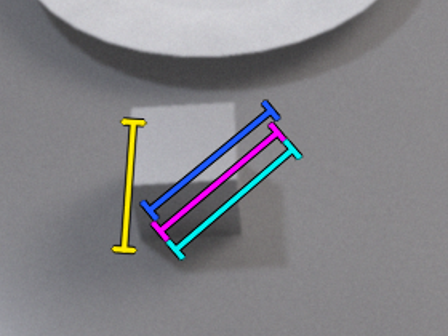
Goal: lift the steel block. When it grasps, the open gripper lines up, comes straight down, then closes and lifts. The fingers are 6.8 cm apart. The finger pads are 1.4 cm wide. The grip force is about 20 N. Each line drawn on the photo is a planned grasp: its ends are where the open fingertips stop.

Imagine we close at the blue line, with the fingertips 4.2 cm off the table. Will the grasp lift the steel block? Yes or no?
No
